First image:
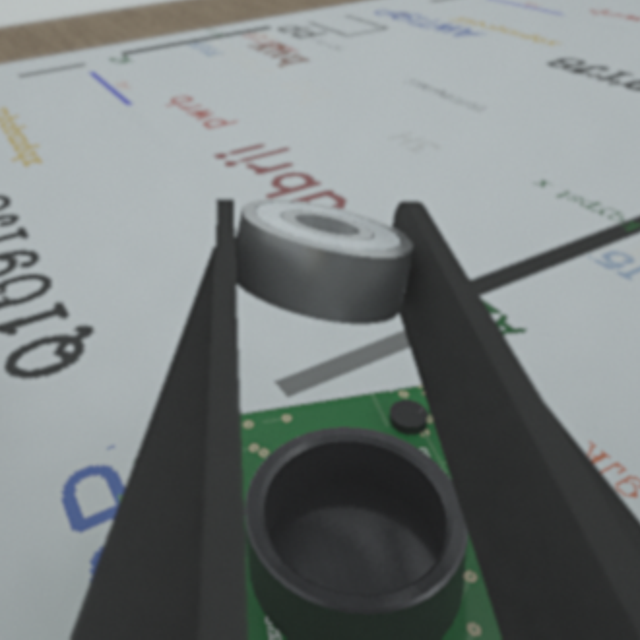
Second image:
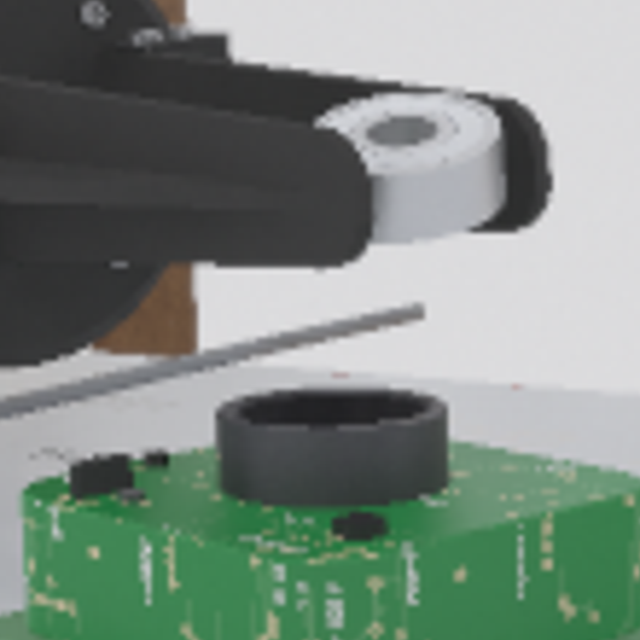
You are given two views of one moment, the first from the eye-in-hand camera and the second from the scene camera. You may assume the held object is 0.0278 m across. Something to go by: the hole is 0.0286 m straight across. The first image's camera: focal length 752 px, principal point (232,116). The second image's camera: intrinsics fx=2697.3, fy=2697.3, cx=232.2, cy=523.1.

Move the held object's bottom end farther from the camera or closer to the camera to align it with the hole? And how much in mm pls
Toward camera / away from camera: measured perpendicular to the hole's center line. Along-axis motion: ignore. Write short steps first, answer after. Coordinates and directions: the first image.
The first image: leading end at (314,287), hole at (353,505)
The second image: leading end at (407,199), hole at (332,406)
Let g be the gap along the axis, d the offset away from the first image's camera, and s the offset to the right in the first image
s ≈ -5.9 mm
In the first image it looks 30.8 mm out along the axis: 0.67 g + 0.74 d + 0.02 s = 30.8
In the second image it looks 29.1 mm out along the axis: 0.98 g - 0.16 d - 0.08 s = 29.1
Solving: g = 31.4 mm, d = 13.4 mm
Answer: 13.4 mm closer
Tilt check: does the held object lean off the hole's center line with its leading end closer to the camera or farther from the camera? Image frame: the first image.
closer
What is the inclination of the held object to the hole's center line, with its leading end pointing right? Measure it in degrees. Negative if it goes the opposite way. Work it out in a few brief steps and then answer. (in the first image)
Leading end at (314,287)
10 mm back along its center line: (326,227)
If it were straight, that would be at (313,232)
The difference has a component of 13.4 px right
At about 6.38 px/mm, that's 13.4 / 6.38 = 2.1 mm
Its top leans asin(2.1 / 10) = 12° that way, so its leading end points left
Answer: -12
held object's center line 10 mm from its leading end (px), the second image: (402,135)
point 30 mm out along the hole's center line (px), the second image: (328,204)
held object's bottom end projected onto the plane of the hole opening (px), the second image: (410,417)
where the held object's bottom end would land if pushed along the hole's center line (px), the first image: (317,440)
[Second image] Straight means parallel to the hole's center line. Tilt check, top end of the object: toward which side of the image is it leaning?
Left
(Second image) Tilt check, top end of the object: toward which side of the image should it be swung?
Right
